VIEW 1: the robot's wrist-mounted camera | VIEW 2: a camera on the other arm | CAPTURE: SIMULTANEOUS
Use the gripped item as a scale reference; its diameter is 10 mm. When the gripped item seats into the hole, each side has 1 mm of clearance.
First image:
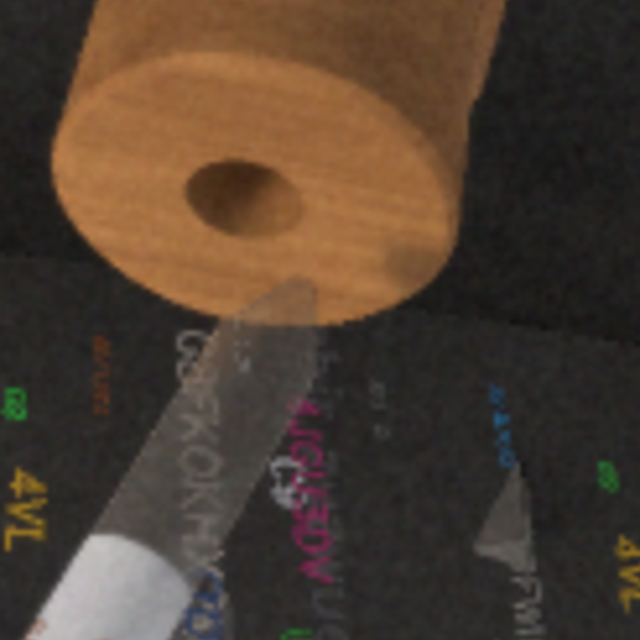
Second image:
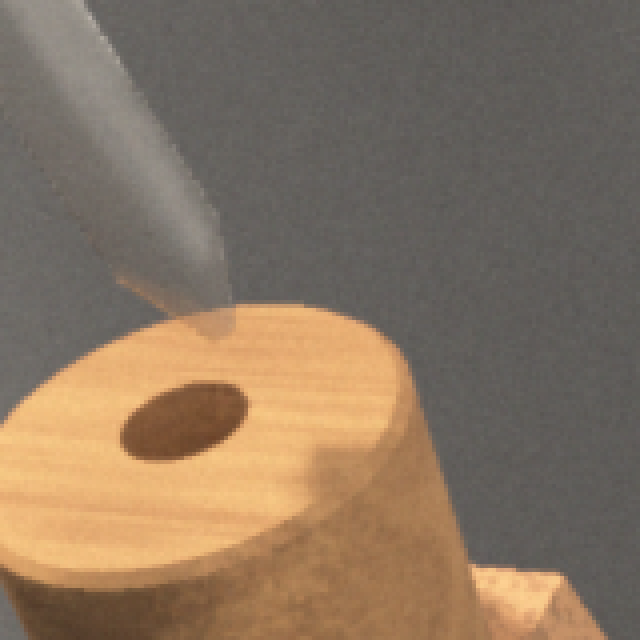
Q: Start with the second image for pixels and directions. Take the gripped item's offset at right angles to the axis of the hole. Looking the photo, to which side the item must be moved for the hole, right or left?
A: Left
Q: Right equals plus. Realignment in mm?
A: -5.9 mm
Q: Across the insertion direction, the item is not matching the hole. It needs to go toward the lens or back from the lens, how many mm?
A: Back from the lens, 4.1 mm.
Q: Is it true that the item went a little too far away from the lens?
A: No
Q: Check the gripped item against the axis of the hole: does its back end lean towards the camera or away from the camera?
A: Away
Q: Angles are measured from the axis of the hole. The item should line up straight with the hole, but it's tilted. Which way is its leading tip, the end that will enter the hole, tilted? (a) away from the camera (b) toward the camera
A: b
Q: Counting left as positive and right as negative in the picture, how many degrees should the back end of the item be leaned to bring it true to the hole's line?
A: -12°
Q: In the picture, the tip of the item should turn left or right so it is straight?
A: left
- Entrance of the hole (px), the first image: (244, 201)
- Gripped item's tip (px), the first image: (304, 285)
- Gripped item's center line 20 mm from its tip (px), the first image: (210, 447)
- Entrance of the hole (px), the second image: (184, 421)
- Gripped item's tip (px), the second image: (223, 333)
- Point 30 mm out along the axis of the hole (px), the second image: (61, 119)
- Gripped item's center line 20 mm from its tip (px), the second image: (90, 130)
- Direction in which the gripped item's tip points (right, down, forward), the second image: [0.44, 0.73, 0.53]
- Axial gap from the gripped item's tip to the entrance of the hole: 9.3 mm
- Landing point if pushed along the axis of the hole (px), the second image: (256, 421)
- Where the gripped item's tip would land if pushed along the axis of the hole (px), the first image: (317, 210)
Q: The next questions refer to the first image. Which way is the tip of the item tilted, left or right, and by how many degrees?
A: Right, 16 degrees
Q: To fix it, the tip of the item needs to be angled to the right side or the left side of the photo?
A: It needs to be angled to the left side.
